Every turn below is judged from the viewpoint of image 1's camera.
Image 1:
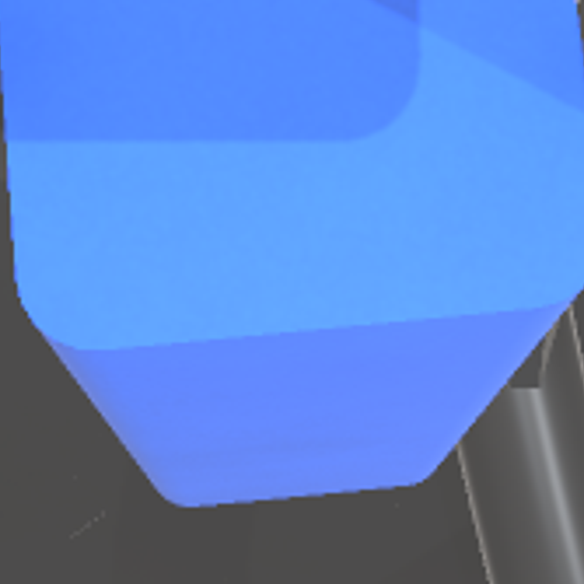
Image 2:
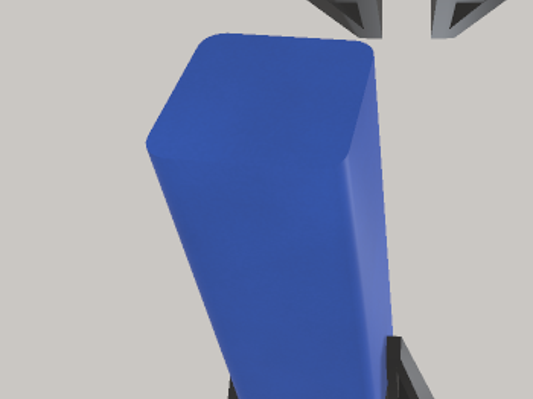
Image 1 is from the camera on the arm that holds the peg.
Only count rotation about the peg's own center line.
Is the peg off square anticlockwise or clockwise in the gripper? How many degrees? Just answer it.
Anticlockwise, 6°

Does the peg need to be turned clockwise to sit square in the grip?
Yes
